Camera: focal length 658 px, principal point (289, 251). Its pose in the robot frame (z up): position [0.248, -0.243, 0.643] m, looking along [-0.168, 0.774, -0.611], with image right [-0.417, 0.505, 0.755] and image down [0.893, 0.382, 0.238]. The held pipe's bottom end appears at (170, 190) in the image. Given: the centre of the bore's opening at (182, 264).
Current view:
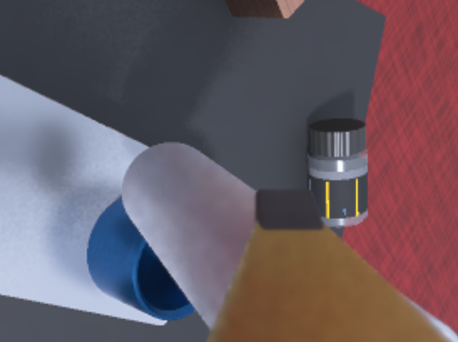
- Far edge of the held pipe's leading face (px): (210, 208)
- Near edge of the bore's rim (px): (145, 254)
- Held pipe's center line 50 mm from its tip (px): (222, 241)
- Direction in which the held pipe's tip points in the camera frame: [-0.42, -0.34, 0.84]
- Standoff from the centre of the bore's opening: 7 mm
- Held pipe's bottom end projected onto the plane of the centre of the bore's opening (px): (157, 186)

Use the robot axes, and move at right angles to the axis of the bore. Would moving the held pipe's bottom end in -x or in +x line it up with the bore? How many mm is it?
+x, 18 mm

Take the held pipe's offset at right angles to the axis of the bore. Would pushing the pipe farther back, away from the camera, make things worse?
No

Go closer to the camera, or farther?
Farther.

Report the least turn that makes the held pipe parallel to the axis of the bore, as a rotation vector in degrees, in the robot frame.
[-18, -16, 0]

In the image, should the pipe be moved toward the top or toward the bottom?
Bottom

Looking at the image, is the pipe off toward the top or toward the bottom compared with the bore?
It's off toward the top of the image.

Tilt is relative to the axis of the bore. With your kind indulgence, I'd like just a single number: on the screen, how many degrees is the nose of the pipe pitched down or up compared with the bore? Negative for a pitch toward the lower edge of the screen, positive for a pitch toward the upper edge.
+12°

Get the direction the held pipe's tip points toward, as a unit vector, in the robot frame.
[-0.27, 0.31, -0.91]

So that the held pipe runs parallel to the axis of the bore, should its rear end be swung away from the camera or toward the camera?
Away

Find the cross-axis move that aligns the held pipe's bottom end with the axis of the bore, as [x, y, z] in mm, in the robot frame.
[18.1, 25.7, 0.0]
